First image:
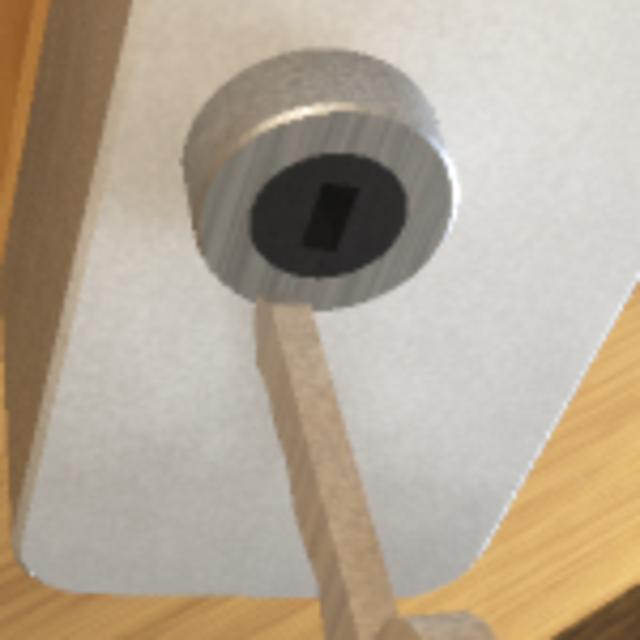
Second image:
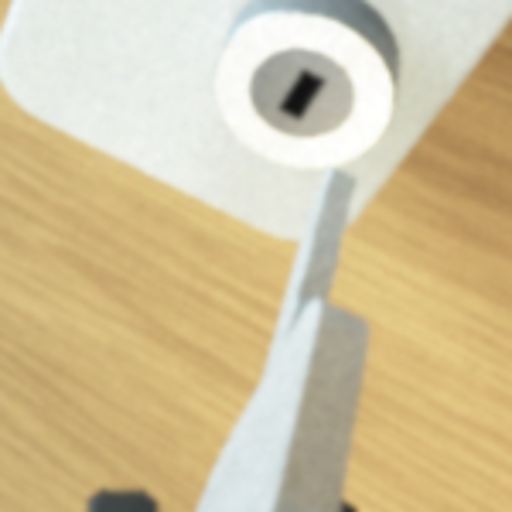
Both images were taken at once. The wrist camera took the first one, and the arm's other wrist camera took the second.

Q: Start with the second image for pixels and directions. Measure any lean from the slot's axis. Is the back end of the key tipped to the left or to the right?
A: left
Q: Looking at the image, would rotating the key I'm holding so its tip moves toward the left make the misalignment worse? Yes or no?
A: No
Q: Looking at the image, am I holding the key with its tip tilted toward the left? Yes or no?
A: No
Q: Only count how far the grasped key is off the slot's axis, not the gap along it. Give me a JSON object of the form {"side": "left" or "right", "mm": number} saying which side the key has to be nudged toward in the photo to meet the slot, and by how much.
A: {"side": "left", "mm": 6}
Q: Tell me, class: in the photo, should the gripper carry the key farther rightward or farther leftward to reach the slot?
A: It should carry it farther leftward.
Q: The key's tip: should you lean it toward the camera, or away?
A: toward
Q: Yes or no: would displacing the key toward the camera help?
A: Yes
